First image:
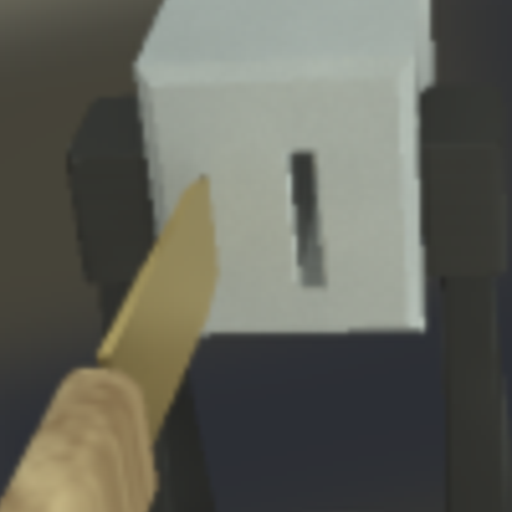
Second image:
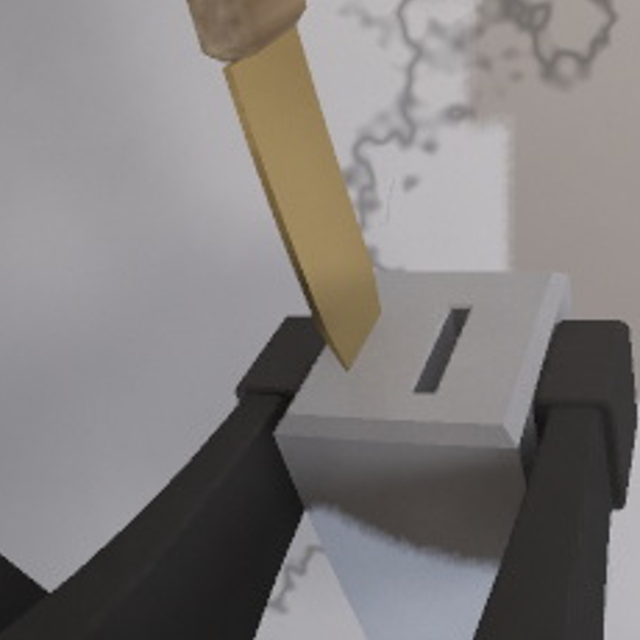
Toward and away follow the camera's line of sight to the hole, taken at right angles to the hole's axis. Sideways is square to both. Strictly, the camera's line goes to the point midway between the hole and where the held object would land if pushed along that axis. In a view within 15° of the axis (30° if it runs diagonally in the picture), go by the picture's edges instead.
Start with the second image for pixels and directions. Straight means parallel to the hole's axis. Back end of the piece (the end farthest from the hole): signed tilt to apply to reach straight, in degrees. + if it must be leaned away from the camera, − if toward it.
-3°

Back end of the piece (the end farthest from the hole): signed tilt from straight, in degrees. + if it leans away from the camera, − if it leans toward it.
3°

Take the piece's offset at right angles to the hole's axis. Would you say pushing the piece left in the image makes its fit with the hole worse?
Yes

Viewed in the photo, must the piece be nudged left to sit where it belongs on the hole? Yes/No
No

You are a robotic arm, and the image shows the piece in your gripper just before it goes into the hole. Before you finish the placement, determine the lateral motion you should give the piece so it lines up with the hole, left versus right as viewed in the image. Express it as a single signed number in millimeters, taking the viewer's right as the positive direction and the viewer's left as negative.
+10.7 mm

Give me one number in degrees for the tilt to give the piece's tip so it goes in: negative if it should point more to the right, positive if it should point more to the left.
+5°

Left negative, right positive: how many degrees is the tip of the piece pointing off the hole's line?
5°

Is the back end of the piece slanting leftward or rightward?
It slants leftward.

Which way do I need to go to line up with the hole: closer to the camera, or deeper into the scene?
Closer to the camera.

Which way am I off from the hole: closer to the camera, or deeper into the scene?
Deeper into the scene.

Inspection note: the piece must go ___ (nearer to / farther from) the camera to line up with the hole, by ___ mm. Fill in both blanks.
Nearer to, 5.9 mm
